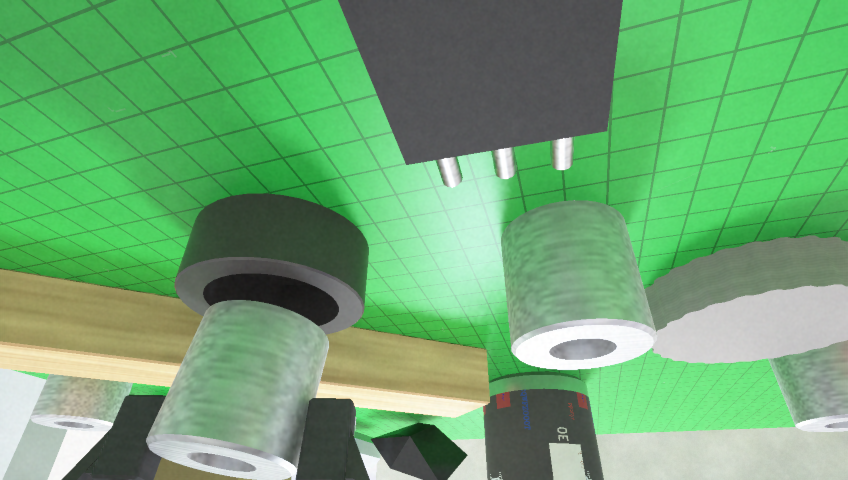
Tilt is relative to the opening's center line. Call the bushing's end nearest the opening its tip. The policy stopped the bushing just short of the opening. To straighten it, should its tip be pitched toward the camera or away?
Its tip should be pitched toward the camera.
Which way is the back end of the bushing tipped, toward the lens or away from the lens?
Toward the lens
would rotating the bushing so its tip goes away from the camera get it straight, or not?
no
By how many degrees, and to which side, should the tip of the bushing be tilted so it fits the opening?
8° to the left
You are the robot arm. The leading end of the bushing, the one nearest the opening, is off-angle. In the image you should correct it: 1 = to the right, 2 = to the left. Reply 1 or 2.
2
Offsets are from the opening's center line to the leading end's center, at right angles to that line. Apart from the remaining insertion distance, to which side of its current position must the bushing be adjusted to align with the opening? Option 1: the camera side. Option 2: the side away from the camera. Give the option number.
1
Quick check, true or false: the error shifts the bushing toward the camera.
False
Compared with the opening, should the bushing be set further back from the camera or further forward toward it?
Further forward
